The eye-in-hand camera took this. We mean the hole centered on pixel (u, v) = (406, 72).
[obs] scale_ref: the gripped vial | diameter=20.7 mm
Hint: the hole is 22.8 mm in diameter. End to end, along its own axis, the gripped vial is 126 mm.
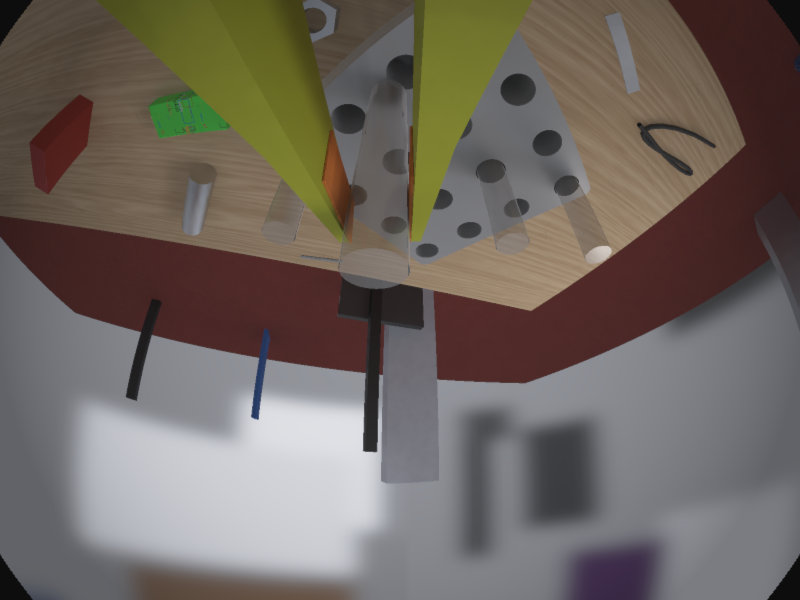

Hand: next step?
Move the gripped vial 9.4 mm right and 14.7 mm to the near side. Then push it straight in.

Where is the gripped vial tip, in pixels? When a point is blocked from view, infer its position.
x=388, y=94

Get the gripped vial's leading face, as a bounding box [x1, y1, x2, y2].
[372, 81, 404, 108]

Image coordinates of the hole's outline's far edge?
x=405, y=89

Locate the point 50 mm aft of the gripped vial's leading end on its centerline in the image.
x=384, y=134

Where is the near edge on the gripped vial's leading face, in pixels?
x=389, y=81

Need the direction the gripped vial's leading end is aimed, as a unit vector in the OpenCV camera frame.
[0.01, -0.88, 0.47]

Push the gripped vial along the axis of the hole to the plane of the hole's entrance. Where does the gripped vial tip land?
x=388, y=93

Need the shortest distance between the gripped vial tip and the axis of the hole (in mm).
17.5 mm
